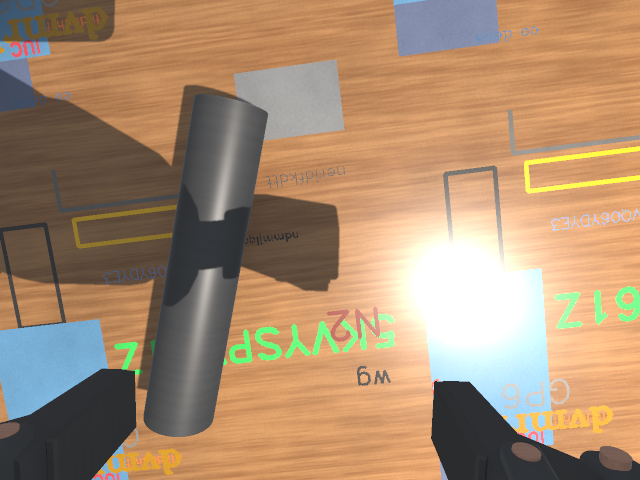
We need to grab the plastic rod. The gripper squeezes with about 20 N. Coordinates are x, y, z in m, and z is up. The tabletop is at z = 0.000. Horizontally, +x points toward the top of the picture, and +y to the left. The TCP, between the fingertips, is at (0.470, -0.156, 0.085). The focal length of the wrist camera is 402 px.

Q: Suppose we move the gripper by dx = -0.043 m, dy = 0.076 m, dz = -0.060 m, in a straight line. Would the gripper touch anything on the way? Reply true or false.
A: false

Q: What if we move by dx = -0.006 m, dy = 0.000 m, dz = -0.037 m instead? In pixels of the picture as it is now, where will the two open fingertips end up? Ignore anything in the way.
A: (188, 362) and (405, 369)
